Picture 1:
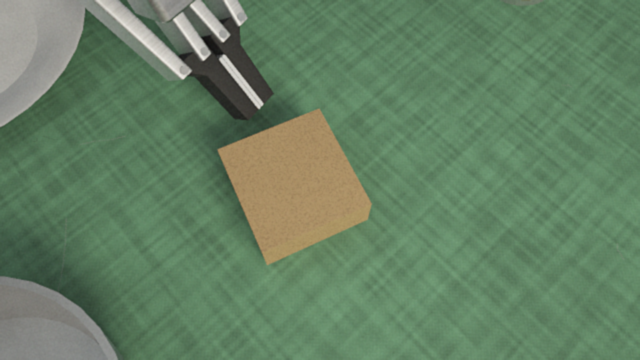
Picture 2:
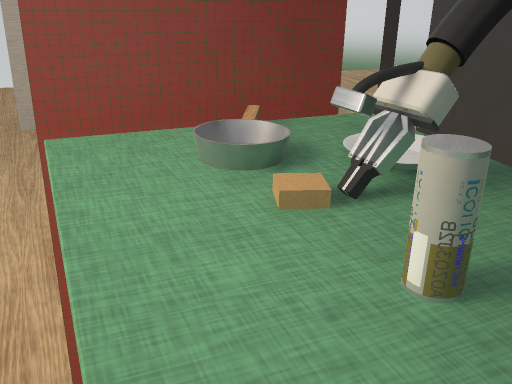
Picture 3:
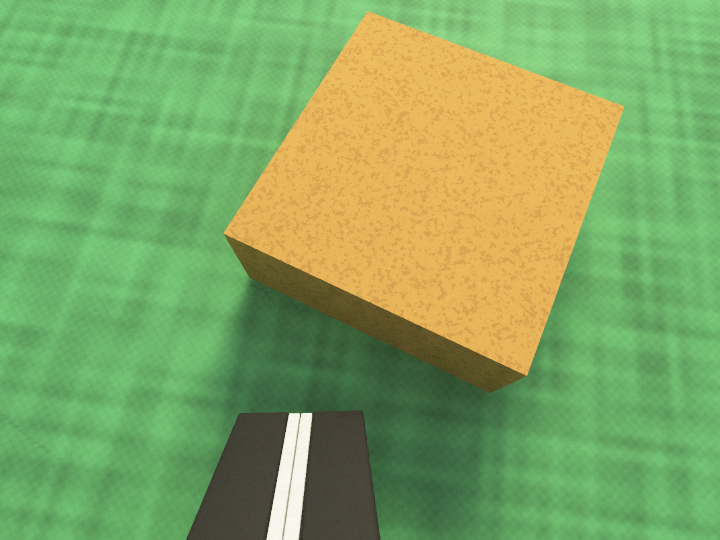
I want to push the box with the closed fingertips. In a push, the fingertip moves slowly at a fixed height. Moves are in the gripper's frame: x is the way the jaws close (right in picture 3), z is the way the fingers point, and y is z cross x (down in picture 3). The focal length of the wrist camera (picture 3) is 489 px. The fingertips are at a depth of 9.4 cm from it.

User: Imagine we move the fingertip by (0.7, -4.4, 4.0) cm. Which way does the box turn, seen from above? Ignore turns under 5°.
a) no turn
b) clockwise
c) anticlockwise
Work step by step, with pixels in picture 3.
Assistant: The push goes from (303, 451) to (336, 183).
In picture 3, it goes mostly up.
The center of mass is at (427, 196). Projected to the push's height, it's at (424, 207).
The push's line passes left of the center of mass.
Pushing up, left of the center of mass, turns it clockwise.
Answer: b
